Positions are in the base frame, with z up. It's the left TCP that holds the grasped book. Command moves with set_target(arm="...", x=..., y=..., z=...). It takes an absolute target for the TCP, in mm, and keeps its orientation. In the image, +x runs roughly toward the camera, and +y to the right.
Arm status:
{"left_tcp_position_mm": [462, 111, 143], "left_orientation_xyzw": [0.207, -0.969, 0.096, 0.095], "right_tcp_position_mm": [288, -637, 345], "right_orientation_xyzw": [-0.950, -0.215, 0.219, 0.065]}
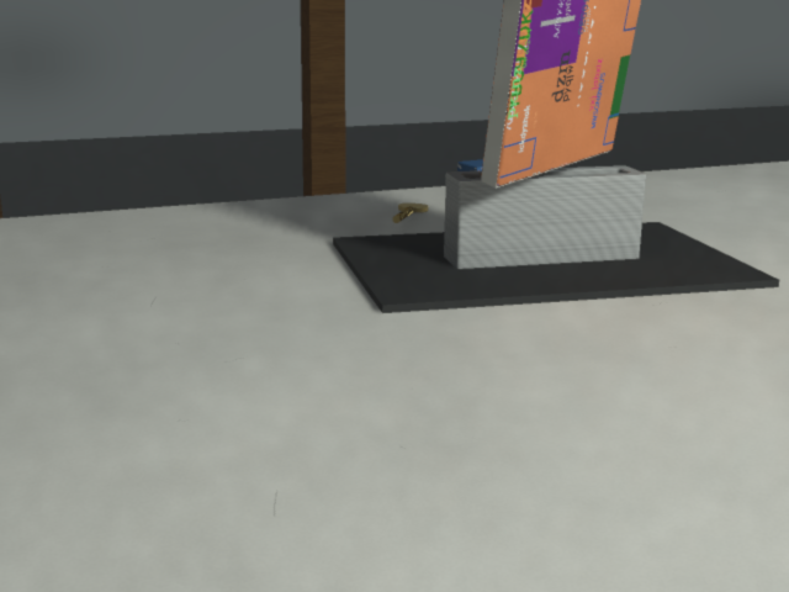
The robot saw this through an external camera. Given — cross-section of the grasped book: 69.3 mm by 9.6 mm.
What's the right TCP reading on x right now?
288
